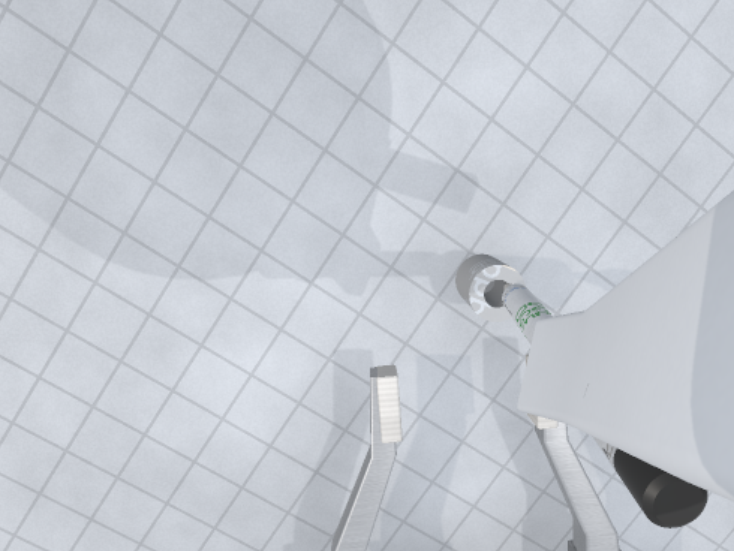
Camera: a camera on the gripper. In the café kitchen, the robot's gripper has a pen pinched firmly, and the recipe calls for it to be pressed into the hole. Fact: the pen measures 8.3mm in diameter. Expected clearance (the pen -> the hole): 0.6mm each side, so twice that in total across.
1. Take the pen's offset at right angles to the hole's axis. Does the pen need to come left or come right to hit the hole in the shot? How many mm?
Left, 0.9 mm
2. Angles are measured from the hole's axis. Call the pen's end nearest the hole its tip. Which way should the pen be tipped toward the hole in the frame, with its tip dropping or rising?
dropping
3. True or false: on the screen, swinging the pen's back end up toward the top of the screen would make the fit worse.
False
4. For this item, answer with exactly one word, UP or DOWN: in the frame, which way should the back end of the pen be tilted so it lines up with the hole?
UP
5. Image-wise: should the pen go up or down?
Down
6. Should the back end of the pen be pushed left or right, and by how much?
Right, 3.7°
